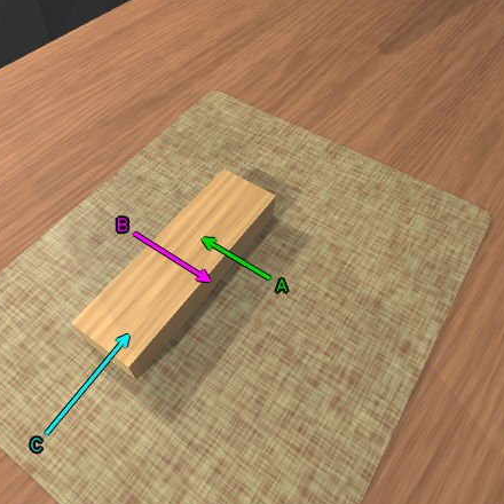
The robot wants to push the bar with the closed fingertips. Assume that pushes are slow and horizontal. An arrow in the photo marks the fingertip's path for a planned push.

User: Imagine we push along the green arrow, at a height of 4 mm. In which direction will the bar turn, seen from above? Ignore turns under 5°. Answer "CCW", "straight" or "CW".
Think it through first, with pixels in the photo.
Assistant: The push goes from (268, 278) to (204, 239).
In the photo, it goes mostly left.
The center of mass is at (184, 263). Projected to the push's height, it's at (185, 269).
The push's line passes above the center of mass.
Pushing left, above the center of mass, turns it counterclockwise.
Answer: CCW
